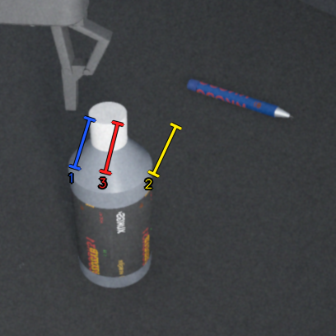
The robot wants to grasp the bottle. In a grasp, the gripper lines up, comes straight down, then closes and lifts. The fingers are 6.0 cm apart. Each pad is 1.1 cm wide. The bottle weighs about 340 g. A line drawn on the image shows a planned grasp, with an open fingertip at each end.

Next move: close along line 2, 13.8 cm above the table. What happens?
The fingers miss it, and close on air.
